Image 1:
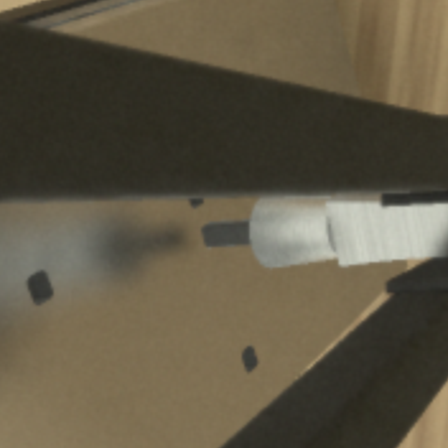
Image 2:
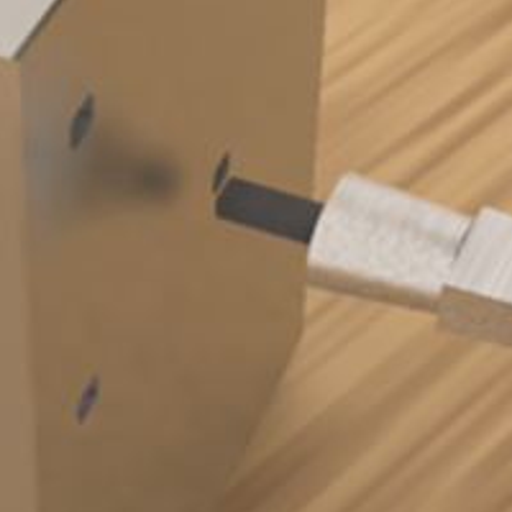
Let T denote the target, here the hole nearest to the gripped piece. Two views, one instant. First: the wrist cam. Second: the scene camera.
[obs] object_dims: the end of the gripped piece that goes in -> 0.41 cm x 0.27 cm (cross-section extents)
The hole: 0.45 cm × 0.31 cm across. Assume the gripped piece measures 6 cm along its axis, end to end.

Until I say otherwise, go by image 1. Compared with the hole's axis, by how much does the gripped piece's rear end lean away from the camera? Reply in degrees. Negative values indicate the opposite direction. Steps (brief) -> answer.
Tip at [208, 234]
30 mm back along its center line: [385, 224]
If it were straight, that would be at [383, 216]
The difference has a component of 2.3 px farther from the camera
At about 3.61 px/mm, that's 2.3 / 3.61 = 0.6 mm
Its rear end leans asin(0.6 / 30) = 1° that way, so its tip points closer to the camera
Answer: 1
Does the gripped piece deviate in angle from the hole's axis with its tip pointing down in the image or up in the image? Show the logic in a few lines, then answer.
Tip at [208, 234]
30 mm back along its center line: [385, 224]
If it were straight, that would be at [383, 216]
The difference has a component of 9.1 px down in the image
At about 6.04 px/mm, that's 9.1 / 6.04 = 1.5 mm
Its rear end leans asin(1.5 / 30) = 3° that way, so its tip points up in the image
Answer: up
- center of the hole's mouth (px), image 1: [194, 194]
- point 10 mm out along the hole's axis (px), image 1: [252, 188]
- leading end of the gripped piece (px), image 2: [223, 196]
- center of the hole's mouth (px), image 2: [221, 172]
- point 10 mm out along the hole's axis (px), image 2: [322, 198]
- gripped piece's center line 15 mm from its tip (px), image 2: [378, 243]
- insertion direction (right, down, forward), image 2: [-0.95, -0.26, 0.18]
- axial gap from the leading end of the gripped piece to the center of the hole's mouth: 2.5 mm
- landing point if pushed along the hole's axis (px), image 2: [197, 190]
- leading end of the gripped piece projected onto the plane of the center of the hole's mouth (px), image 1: [194, 236]
